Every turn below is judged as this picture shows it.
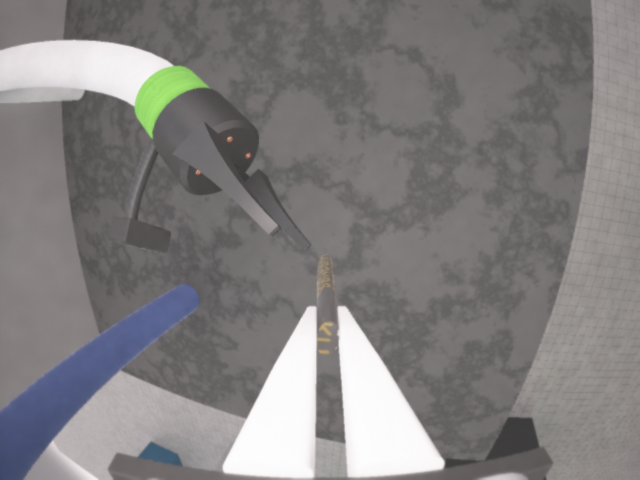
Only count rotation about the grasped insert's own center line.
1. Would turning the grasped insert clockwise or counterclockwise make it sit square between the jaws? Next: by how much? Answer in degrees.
5.7° counterclockwise
